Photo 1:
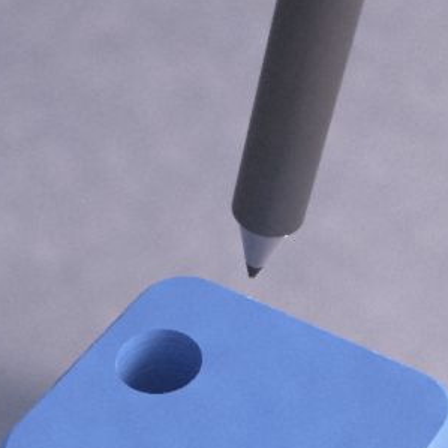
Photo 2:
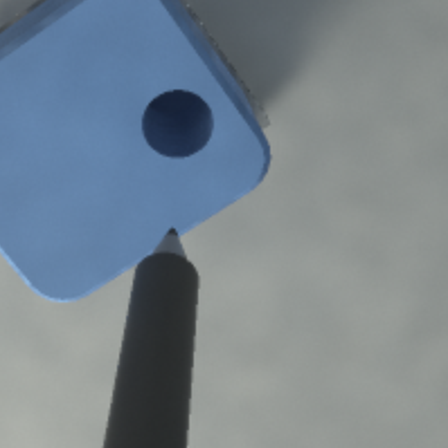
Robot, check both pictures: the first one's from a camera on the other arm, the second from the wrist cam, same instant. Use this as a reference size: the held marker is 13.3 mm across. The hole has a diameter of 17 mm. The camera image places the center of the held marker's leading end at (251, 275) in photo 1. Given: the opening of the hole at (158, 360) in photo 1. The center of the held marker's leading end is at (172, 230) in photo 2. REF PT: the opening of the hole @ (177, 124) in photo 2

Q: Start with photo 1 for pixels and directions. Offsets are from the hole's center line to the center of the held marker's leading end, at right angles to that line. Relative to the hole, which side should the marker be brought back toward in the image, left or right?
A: Left
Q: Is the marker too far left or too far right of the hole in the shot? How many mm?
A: Right, 19.0 mm
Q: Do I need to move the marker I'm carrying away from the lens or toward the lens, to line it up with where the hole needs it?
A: I need to move it toward the lens.
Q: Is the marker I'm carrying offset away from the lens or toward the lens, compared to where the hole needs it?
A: It's offset away from the lens.
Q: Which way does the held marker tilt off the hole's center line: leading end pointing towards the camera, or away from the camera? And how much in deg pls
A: 4° away
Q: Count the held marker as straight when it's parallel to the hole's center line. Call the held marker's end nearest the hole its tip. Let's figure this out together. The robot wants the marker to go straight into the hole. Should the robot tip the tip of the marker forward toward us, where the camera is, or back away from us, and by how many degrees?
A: Forward toward us, 4 degrees.
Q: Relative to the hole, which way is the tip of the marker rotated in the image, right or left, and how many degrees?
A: Left, 11 degrees
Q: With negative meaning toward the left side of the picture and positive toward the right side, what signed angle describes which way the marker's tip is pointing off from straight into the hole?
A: -11°
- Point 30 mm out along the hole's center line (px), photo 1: (145, 248)
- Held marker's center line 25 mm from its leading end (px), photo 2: (163, 302)
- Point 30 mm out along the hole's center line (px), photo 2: (186, 170)
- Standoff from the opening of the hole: 17.0 mm
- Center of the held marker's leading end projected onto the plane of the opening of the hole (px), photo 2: (168, 200)
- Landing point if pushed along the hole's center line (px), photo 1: (255, 338)
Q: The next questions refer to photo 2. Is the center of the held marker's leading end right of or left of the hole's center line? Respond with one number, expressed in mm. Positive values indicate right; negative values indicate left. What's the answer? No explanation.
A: -4.9
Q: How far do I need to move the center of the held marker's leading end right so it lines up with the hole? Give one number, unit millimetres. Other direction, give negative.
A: 4.9
